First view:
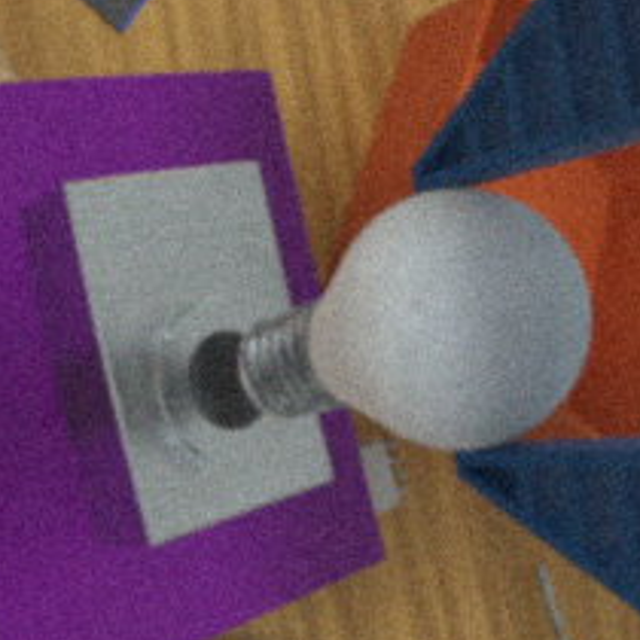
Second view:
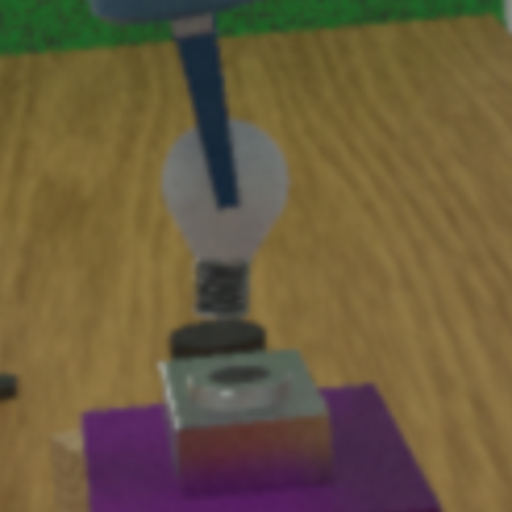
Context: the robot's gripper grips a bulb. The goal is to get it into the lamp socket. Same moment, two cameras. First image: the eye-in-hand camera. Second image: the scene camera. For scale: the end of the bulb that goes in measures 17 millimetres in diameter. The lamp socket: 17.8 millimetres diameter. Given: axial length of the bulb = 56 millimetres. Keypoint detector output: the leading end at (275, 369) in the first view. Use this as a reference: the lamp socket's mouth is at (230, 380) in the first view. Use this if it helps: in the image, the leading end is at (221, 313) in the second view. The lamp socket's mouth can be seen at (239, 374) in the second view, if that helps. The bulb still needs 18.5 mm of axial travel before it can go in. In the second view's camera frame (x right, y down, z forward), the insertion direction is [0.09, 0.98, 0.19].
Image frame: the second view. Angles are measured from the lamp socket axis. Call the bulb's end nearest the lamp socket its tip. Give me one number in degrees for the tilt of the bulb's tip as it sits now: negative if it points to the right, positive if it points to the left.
+6°

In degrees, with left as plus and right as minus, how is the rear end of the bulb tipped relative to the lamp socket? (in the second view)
-6°

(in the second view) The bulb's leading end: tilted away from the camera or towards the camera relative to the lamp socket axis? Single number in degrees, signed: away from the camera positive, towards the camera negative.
-3

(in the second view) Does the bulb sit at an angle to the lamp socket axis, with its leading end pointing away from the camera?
no

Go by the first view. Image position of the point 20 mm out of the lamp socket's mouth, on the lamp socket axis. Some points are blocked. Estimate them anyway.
(298, 366)

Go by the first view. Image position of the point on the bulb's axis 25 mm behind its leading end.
(389, 338)

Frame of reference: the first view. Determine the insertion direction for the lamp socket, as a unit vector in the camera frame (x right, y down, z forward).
[-0.71, 0.14, 0.69]

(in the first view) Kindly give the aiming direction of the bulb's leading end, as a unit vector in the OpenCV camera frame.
[-0.77, 0.19, 0.61]

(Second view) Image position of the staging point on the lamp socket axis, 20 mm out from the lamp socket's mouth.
(233, 307)

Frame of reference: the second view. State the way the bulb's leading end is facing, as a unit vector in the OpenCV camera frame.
[-0.02, 0.99, 0.15]

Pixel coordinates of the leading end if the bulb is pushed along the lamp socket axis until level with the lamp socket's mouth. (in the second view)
(226, 375)

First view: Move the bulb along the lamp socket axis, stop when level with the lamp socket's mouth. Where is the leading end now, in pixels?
(213, 381)

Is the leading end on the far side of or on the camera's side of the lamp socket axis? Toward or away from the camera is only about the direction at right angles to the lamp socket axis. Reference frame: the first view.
camera's side

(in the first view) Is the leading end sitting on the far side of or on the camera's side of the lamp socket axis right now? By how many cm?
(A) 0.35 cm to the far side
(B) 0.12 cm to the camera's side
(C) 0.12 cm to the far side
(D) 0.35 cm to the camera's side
D

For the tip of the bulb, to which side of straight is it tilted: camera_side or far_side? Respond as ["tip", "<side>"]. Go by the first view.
["tip", "camera_side"]
